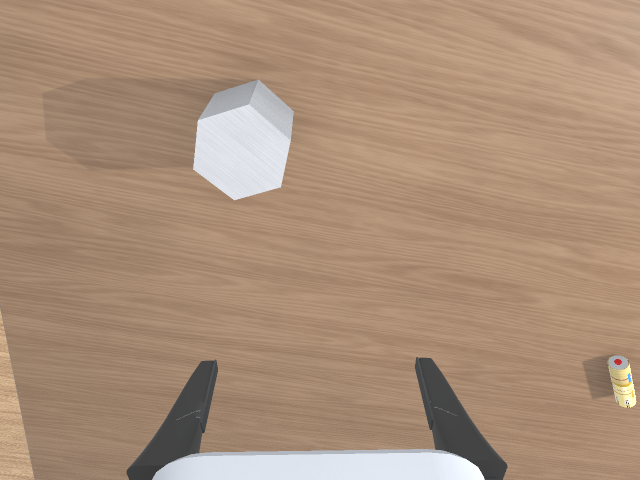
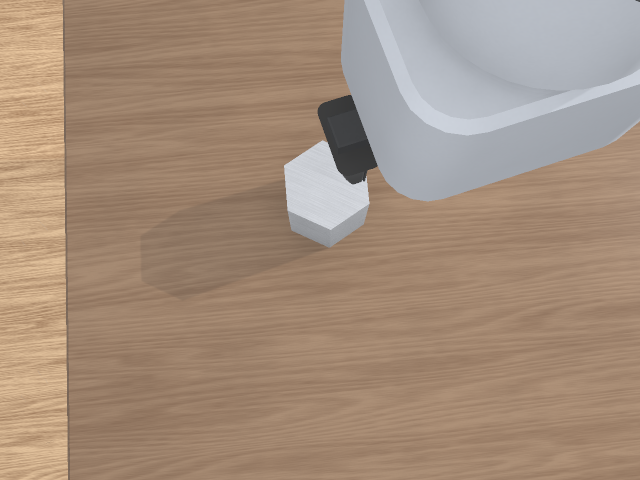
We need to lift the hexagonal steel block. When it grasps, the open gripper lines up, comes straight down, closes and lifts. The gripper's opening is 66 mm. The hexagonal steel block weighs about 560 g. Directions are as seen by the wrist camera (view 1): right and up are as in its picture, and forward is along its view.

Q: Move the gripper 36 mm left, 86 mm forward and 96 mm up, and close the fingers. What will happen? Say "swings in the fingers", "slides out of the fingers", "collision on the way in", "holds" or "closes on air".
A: holds
